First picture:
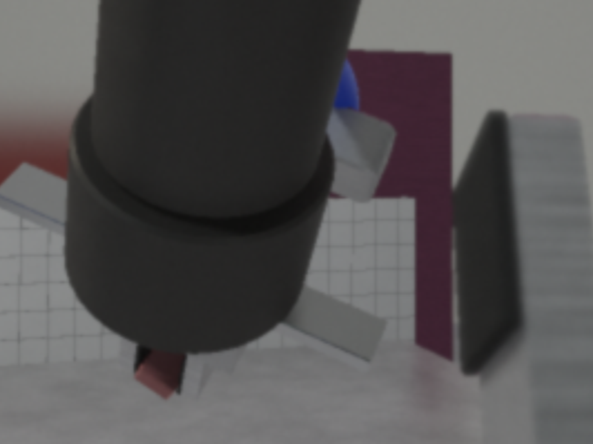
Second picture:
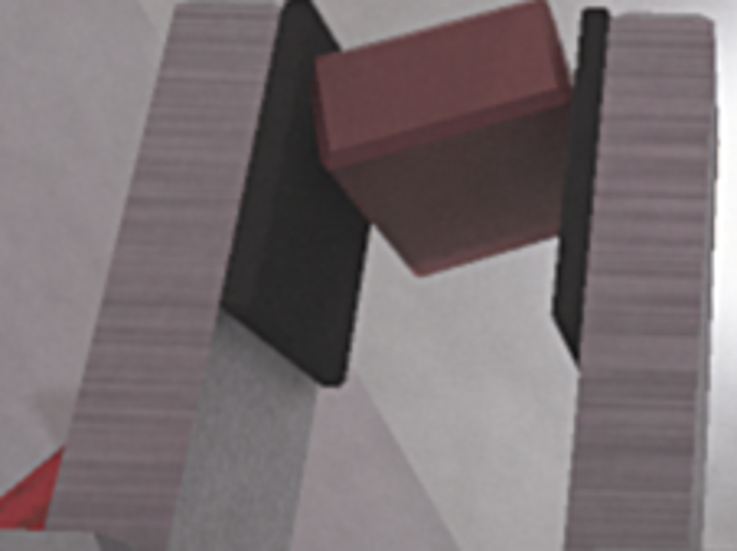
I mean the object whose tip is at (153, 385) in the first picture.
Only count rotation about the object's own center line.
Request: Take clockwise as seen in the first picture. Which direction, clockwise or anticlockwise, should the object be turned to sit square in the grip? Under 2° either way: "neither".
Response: Anticlockwise

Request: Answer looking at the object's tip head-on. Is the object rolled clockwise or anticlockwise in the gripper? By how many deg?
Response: Clockwise, 19°

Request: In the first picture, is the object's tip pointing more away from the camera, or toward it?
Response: Toward

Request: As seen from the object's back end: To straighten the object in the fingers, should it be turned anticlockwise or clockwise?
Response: Clockwise

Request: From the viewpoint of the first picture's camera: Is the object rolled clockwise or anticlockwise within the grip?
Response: Clockwise
